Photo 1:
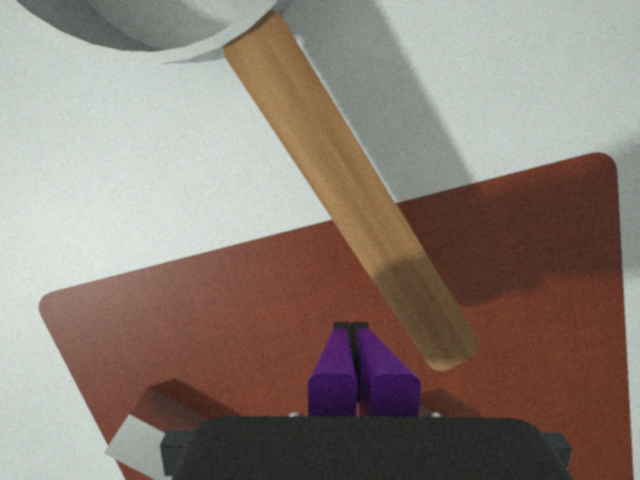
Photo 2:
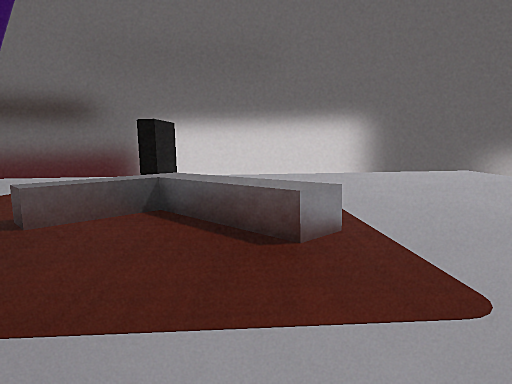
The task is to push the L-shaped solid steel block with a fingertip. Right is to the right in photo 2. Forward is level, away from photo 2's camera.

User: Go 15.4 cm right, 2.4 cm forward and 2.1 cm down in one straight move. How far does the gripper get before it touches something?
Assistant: All the way
